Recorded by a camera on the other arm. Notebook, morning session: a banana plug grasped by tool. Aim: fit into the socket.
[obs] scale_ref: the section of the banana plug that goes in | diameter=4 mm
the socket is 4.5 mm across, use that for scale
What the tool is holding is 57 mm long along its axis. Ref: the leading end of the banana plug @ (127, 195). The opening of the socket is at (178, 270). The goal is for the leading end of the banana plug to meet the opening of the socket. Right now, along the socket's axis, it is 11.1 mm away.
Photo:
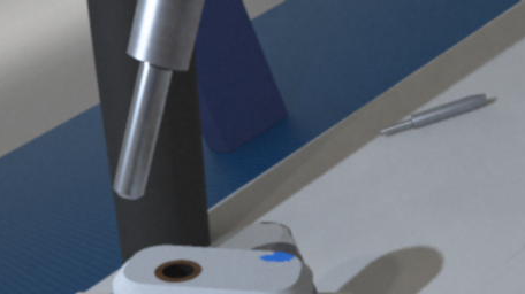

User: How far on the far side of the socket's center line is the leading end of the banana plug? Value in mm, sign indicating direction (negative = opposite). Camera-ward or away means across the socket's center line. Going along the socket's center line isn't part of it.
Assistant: 2.0
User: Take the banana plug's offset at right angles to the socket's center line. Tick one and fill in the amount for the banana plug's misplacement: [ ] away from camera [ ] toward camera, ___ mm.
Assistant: Away from camera, 2.0 mm
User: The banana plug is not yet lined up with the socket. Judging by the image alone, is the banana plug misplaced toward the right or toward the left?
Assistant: Toward the left
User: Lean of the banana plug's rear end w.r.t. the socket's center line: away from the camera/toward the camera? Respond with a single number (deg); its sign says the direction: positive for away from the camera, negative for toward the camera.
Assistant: 3
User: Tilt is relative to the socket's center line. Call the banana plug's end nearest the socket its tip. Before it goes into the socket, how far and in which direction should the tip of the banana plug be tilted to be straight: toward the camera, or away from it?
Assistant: 3° away from the camera
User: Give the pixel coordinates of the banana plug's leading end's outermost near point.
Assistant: (127, 198)
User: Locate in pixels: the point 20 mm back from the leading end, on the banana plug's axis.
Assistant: (161, 44)
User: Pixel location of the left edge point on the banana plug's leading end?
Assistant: (116, 192)
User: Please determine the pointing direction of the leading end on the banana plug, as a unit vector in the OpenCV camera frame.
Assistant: [-0.30, 0.88, 0.37]
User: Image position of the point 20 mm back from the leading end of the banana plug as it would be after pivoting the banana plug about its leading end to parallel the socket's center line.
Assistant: (107, 39)
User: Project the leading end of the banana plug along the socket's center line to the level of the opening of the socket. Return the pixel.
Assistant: (137, 268)
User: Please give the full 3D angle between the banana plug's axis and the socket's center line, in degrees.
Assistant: 19°
